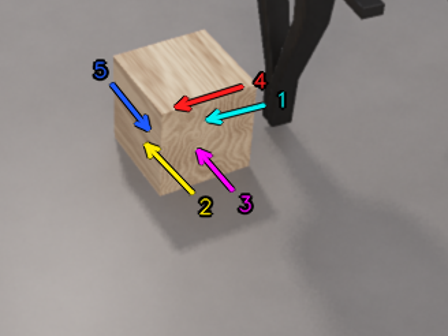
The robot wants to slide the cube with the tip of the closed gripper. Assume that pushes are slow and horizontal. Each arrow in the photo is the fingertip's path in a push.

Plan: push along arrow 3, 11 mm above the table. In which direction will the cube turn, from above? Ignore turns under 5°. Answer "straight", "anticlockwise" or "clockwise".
straight
